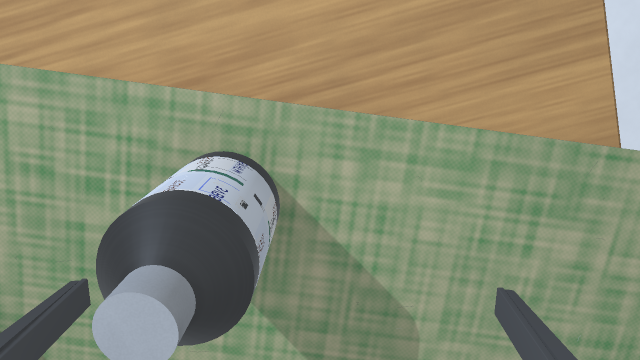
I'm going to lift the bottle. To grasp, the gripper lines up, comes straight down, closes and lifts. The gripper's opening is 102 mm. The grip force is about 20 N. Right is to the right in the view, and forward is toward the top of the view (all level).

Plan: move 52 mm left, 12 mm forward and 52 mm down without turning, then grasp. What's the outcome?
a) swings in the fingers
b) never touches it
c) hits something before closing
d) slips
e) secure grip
b

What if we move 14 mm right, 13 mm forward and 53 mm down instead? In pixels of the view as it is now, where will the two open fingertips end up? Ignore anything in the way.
(199, 185) and (491, 190)

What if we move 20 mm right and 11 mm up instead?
(152, 315) and (600, 325)

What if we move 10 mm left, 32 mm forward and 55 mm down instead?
(127, 133) and (422, 137)
